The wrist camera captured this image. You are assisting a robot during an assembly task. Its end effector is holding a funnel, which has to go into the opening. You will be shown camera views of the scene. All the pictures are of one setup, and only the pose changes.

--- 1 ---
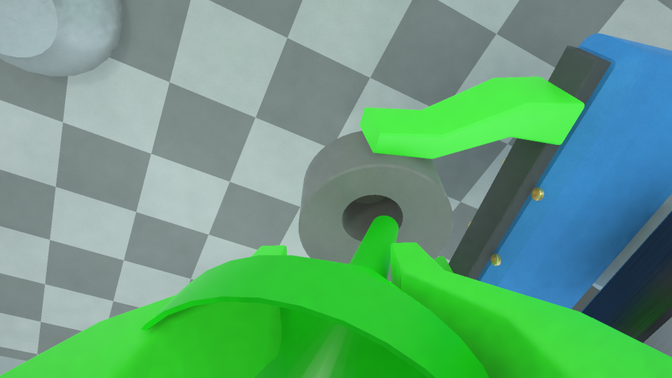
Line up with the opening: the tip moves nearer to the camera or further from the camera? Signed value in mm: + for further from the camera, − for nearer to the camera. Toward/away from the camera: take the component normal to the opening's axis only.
-2.7
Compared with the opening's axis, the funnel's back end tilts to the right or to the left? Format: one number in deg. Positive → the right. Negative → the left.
-15
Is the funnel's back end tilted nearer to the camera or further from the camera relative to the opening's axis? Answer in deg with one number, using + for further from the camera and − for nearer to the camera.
-15
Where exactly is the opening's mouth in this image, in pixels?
[372, 219]
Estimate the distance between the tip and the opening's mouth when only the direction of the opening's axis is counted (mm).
1.7

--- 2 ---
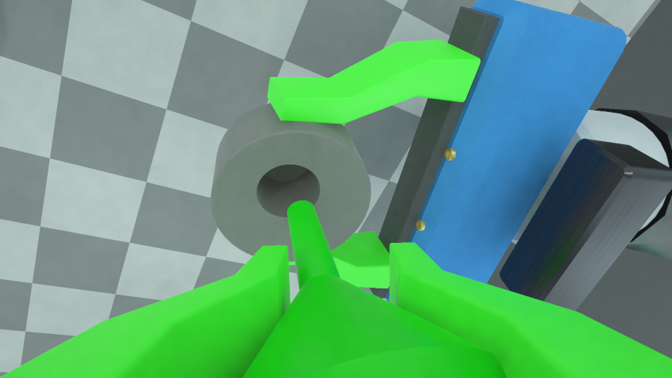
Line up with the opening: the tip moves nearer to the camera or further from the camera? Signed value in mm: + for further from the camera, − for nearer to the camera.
-6.3
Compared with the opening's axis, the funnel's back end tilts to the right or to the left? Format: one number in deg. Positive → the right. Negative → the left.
3
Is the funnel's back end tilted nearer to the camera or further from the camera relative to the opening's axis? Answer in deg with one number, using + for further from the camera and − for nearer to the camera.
3
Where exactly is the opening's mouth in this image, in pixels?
[288, 191]
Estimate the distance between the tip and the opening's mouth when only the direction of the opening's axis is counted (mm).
2.9

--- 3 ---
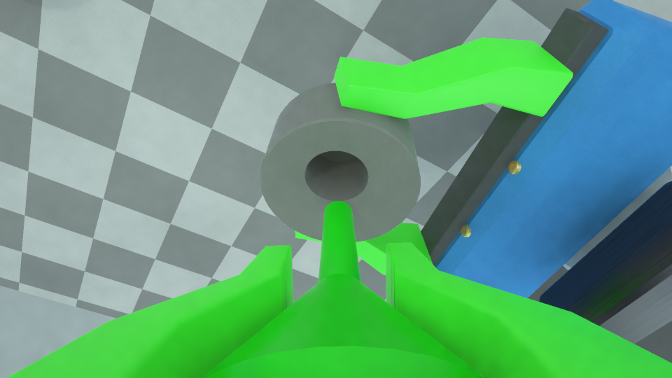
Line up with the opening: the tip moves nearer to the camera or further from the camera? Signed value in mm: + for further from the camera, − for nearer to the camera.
-10.7
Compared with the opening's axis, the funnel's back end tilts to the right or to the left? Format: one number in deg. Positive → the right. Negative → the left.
3
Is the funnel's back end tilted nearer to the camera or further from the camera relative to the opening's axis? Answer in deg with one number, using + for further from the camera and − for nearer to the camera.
-6
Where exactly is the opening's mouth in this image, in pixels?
[336, 177]
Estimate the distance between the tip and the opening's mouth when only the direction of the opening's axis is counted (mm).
4.6

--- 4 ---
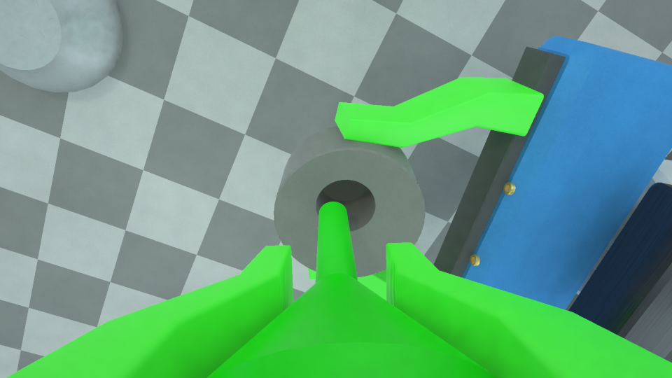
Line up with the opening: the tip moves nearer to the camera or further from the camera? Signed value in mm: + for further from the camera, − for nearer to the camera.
0.6
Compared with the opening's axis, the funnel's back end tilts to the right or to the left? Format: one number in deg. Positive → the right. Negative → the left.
2
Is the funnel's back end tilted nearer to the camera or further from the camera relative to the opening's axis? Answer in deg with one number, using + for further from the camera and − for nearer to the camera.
7
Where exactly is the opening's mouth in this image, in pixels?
[345, 206]
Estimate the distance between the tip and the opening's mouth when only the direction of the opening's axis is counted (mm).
5.2

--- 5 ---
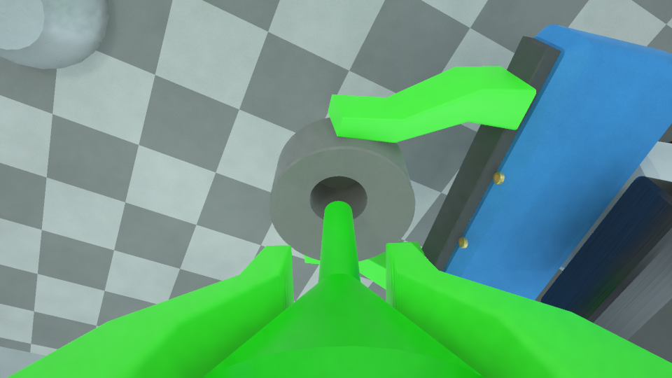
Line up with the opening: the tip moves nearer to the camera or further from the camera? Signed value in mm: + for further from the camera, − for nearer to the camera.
2.3
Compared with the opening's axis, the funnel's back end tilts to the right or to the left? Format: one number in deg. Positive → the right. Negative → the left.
0
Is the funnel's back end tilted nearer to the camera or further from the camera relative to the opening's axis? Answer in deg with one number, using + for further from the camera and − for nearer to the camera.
0
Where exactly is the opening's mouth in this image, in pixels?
[338, 200]
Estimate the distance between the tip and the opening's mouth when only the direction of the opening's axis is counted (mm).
9.7

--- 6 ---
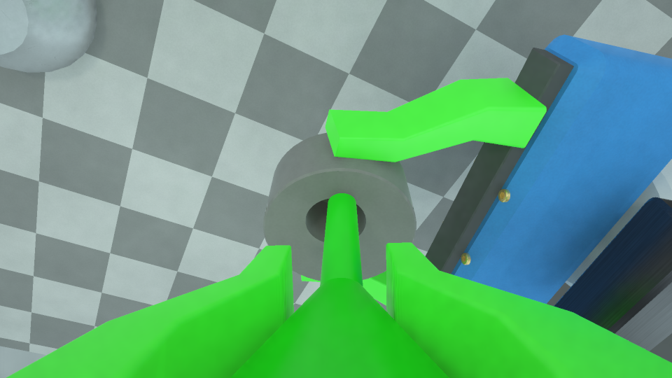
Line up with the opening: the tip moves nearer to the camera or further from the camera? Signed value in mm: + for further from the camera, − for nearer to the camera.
8.3
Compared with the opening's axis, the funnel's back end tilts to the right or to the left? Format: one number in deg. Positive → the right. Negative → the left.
-1
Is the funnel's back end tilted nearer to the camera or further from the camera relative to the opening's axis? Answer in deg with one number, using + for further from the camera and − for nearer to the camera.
6
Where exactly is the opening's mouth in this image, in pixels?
[335, 222]
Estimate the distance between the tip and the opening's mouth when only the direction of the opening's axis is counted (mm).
0.6

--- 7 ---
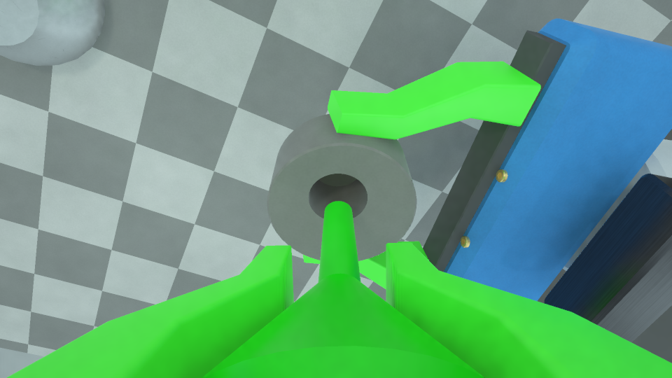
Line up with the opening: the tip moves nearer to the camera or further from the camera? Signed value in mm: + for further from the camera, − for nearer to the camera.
0.0
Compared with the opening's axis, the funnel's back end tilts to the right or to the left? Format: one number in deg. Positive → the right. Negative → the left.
0
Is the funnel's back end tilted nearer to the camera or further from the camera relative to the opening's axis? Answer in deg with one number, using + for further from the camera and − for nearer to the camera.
0
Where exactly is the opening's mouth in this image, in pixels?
[338, 198]
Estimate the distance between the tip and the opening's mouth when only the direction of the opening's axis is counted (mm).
7.5

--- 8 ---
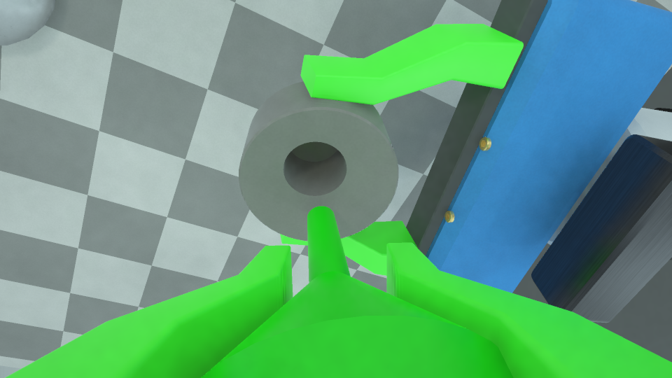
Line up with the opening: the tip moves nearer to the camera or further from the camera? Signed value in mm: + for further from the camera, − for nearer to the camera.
-14.6
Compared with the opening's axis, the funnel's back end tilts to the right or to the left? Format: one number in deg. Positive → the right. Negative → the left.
3
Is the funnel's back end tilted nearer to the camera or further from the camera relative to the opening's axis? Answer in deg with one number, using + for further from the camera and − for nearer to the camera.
-4
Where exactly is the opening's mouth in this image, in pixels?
[315, 170]
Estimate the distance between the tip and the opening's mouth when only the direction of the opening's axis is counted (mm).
5.9
